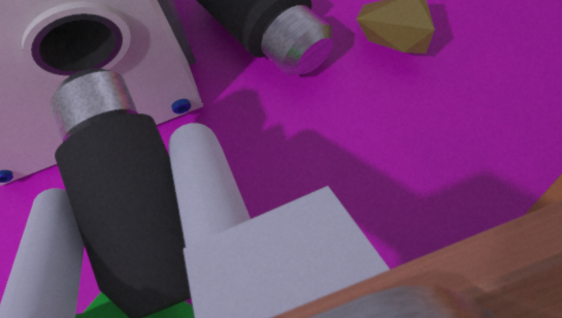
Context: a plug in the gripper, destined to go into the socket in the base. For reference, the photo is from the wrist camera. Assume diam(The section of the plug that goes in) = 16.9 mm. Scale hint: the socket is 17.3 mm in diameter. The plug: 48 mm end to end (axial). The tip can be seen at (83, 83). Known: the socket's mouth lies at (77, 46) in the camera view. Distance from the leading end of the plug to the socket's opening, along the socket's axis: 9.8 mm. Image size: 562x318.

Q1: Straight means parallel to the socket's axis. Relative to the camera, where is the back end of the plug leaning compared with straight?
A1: Away from the camera
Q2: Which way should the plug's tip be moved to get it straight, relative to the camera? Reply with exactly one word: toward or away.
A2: away
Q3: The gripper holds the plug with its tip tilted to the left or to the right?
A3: The tip is tilted to the left.
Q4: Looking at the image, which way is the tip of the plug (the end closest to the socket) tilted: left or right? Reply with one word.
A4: left
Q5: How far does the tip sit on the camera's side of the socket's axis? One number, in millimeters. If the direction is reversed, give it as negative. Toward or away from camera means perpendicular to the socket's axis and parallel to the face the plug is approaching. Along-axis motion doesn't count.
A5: -0.8
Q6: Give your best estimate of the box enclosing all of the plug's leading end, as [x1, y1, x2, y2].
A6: [57, 68, 109, 97]
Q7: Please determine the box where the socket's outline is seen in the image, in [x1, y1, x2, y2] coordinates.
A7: [39, 19, 115, 71]
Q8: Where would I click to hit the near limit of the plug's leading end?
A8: (81, 70)
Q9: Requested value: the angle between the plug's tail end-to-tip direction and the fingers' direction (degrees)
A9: 50 deg
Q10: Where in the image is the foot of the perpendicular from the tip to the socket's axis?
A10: (85, 80)
